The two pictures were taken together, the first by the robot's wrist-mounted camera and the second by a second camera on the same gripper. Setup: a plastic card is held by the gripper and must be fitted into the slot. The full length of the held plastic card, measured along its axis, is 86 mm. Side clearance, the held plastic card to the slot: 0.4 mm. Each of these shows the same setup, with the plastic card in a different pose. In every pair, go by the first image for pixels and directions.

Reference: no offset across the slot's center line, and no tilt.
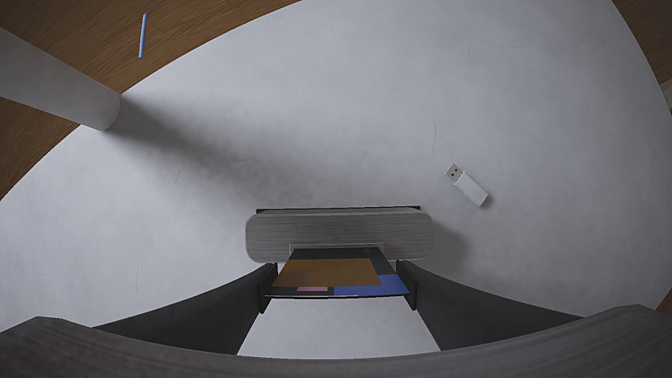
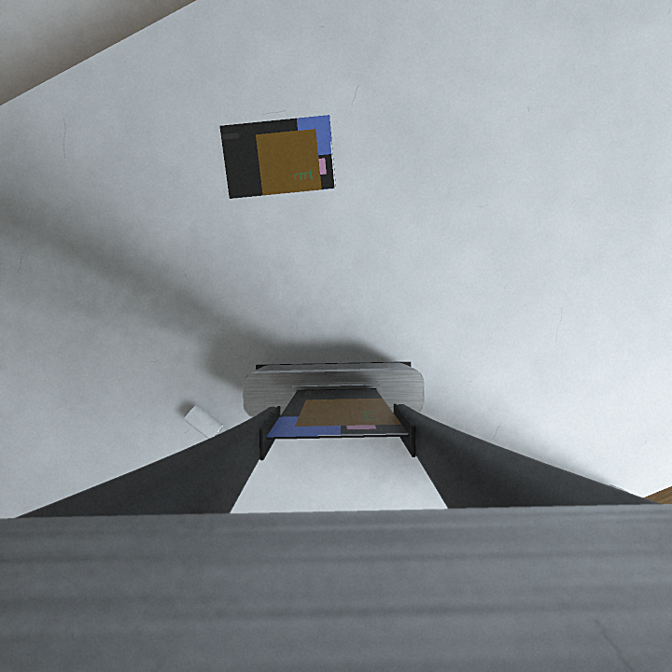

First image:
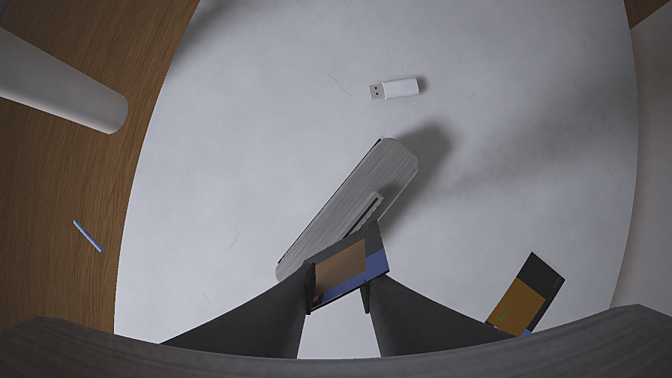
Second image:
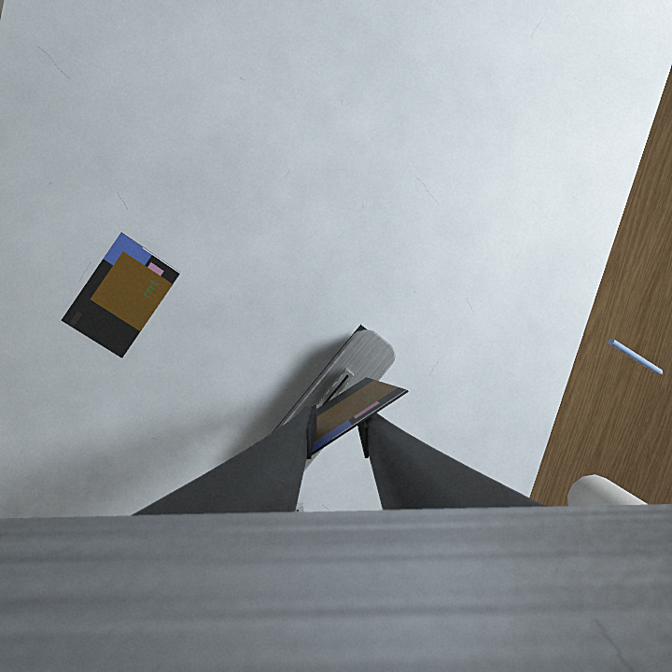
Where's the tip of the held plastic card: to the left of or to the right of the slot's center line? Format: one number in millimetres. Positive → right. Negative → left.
-7
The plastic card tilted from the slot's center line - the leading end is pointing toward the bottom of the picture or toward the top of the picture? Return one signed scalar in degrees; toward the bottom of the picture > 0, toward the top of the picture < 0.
-5.7
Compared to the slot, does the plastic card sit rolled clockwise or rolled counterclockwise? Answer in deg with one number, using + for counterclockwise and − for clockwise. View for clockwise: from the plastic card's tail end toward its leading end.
-19.3

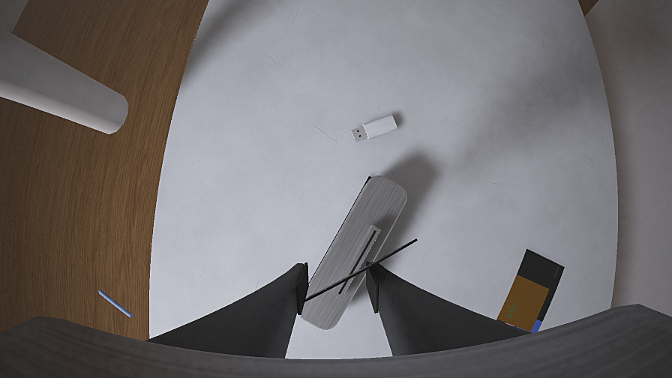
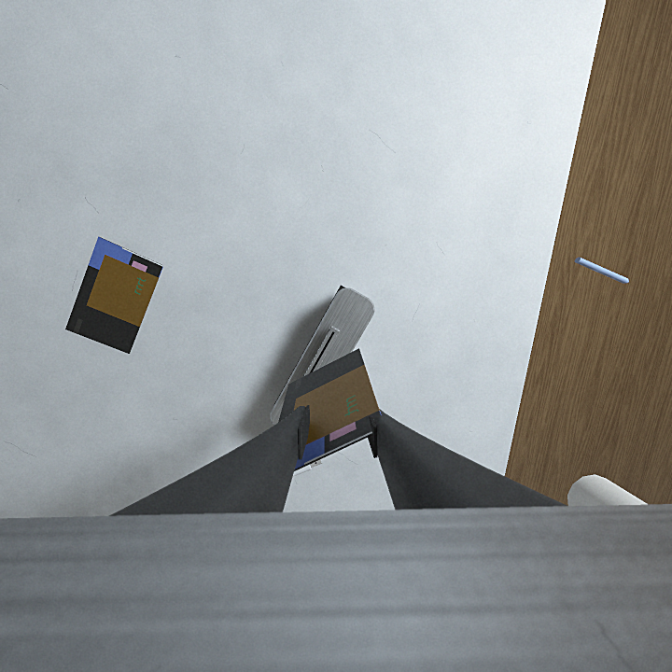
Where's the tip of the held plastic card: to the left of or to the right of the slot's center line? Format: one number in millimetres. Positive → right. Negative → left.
-6
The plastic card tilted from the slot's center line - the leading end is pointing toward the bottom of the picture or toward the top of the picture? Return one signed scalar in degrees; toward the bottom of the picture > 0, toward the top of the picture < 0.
10.8
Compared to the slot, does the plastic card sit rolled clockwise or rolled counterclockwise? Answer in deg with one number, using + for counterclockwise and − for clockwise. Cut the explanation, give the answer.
-32.3

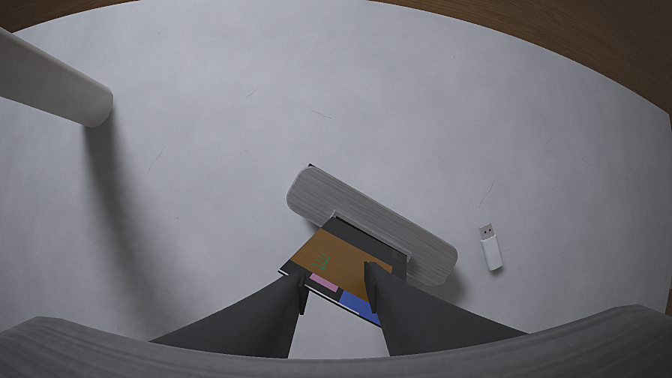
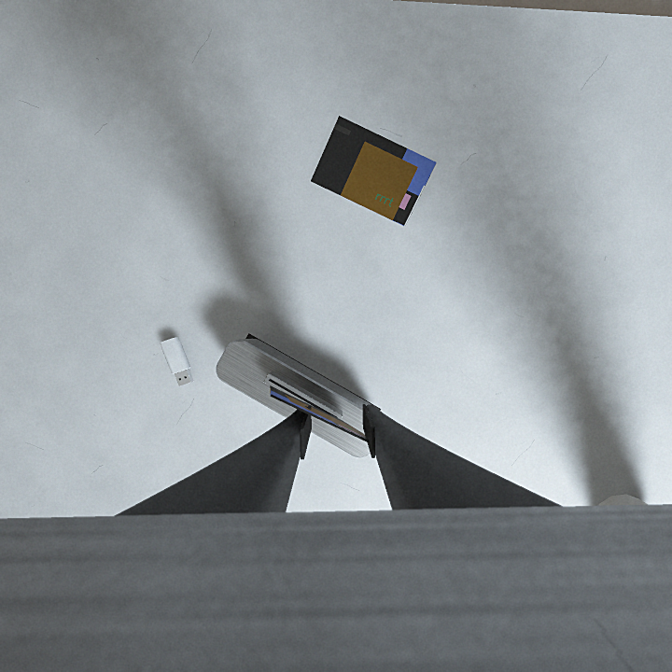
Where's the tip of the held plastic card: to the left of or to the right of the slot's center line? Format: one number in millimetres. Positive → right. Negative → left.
-3
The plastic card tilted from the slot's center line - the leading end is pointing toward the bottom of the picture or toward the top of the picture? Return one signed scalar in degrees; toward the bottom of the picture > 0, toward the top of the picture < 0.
-8.3
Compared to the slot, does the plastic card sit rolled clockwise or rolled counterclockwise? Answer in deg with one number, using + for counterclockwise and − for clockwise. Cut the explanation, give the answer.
2.9

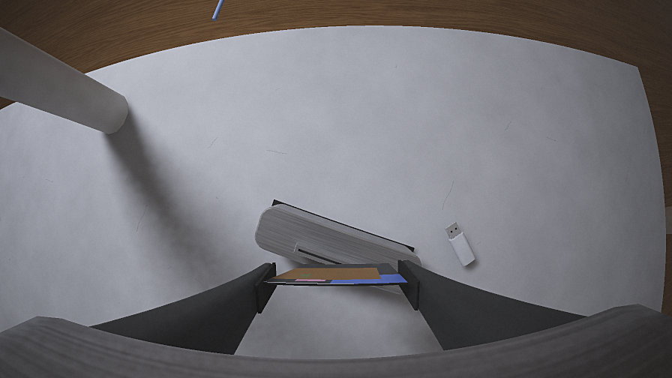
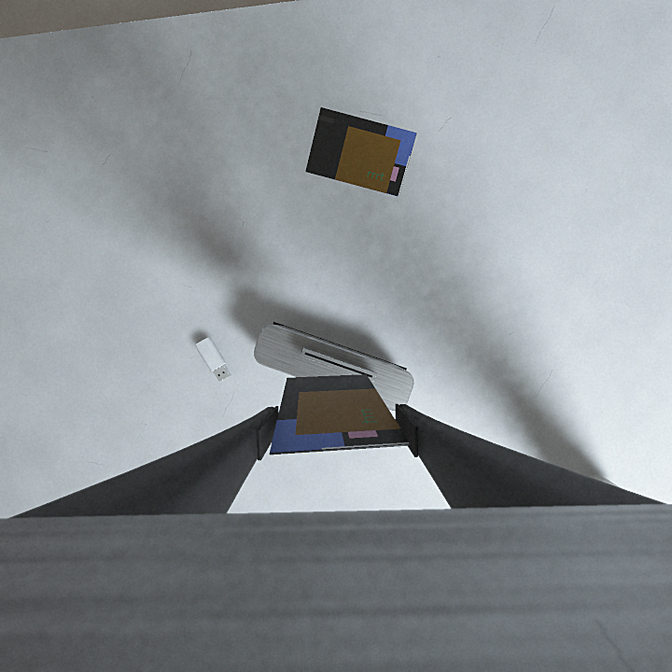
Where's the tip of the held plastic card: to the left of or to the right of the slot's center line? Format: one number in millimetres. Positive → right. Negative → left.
8
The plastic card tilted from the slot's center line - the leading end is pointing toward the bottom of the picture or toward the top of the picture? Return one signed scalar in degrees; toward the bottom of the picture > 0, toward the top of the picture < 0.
9.8
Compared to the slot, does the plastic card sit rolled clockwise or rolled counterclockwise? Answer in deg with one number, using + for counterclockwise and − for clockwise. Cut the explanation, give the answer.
20.4

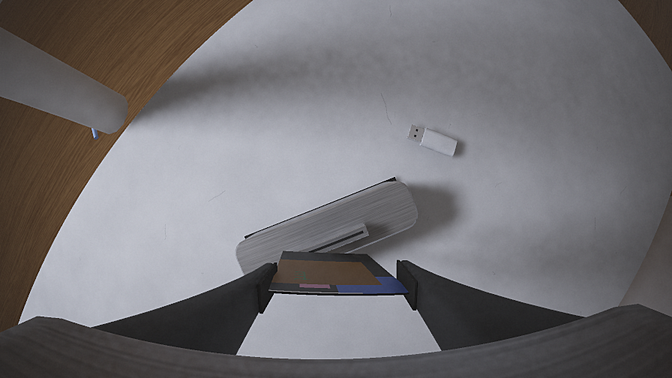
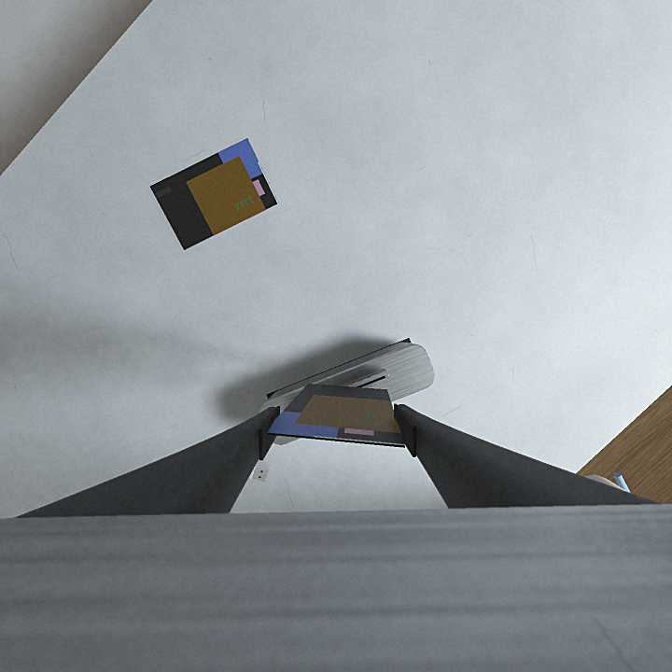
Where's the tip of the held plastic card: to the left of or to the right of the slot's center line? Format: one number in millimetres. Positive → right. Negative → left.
1
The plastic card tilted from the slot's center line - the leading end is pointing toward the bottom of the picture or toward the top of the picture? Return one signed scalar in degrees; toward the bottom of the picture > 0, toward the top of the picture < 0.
2.4
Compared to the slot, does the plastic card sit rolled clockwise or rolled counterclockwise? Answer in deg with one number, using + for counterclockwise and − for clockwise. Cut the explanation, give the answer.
-24.8
